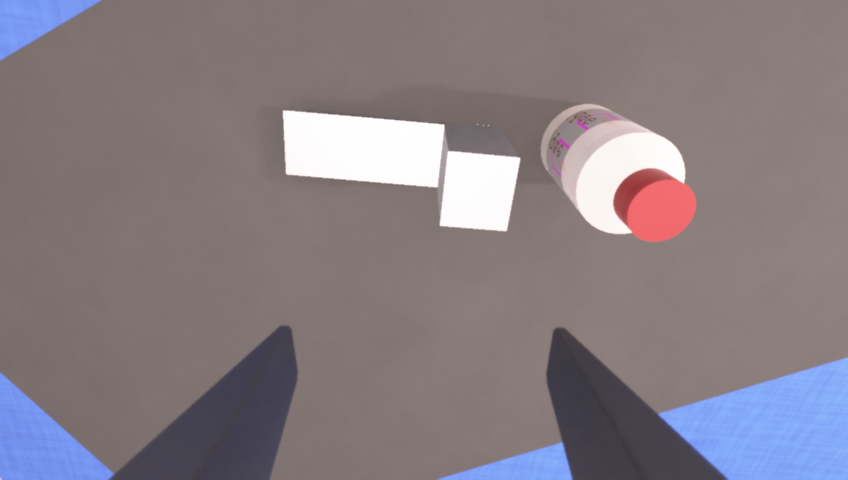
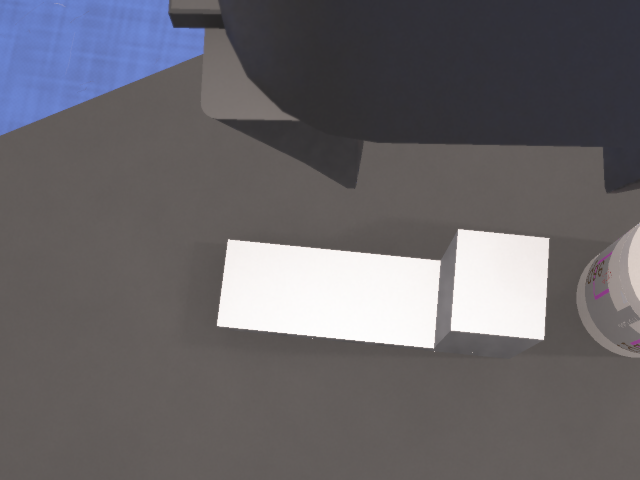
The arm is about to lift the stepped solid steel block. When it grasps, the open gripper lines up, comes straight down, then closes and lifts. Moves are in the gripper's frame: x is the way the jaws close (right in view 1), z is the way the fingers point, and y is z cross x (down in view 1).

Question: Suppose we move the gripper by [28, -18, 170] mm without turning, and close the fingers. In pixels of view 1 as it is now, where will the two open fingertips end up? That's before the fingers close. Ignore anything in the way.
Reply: [419, 124] and [528, 125]

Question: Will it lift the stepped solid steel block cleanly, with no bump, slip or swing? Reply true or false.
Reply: true
